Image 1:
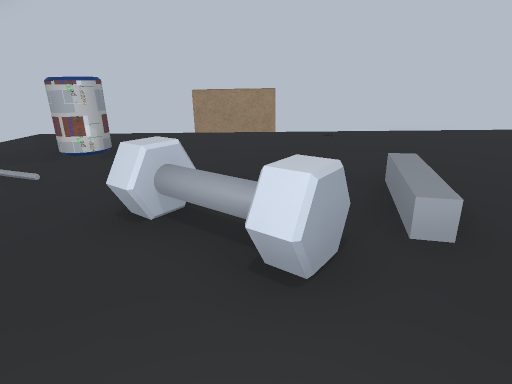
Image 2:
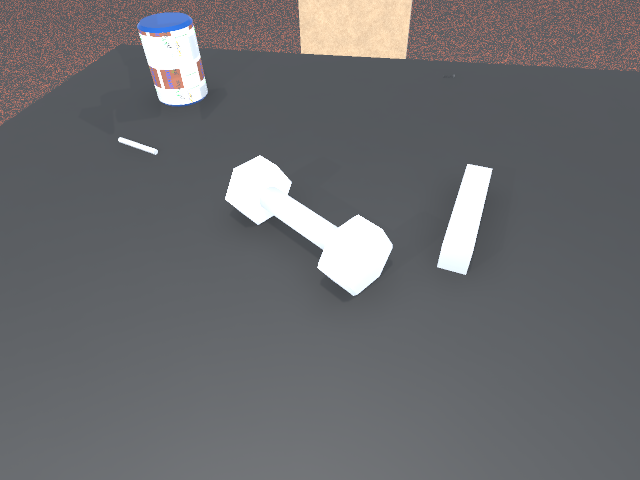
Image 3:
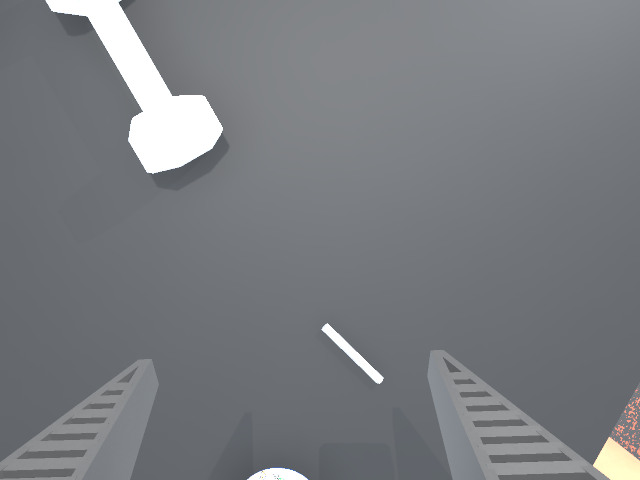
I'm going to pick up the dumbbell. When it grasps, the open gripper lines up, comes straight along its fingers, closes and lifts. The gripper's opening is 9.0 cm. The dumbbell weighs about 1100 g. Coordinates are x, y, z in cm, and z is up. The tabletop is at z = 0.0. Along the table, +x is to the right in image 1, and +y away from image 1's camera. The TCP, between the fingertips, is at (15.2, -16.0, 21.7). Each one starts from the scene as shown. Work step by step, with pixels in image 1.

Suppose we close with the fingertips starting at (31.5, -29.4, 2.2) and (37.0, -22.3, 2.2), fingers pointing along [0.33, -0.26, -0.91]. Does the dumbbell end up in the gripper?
Open fingertips: (173, 220) and (265, 182)
Their height above the table: 2.2 cm
Way in: clear.
The fingers overlap it by 2.2 cm from their tips.
Width at the pads: 2.3 cm
Once gripped, the pads press on it head-on.
Weight: about 1100 g
Center of mass: (214, 191)
The pads can hold that.
Answer: Yes.

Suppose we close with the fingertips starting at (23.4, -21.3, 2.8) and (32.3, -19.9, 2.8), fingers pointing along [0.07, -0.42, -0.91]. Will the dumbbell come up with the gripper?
Open fingertips: (97, 174) and (208, 168)
Their height above the table: 2.8 cm
Way in: clear.
The fingers overlap it by 2.8 cm from their tips.
They meet a corner or a slope.
That's too steep for friction to hold.
Answer: No

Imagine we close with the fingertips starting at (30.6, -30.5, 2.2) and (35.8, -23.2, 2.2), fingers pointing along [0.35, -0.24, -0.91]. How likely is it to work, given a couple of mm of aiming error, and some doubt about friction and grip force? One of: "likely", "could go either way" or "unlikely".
Open fingertips: (151, 229) and (249, 186)
Their height above the table: 2.2 cm
Way in: clear.
The fingers overlap it by 2.3 cm from their tips.
Width at the pads: 2.4 cm
Once gripped, the pads press on it head-on.
Weight: about 1100 g
Center of mass: (214, 191)
The pads can hold that.
Answer: likely

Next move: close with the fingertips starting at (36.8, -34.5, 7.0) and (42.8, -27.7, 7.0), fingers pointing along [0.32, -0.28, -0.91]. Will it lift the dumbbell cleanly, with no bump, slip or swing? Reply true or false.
Open fingertips: (267, 155) and (366, 129)
Their height above the table: 7.0 cm
Way in: clear.
Between the pads: nothing. They close 1.3 cm short of it.
Answer: false
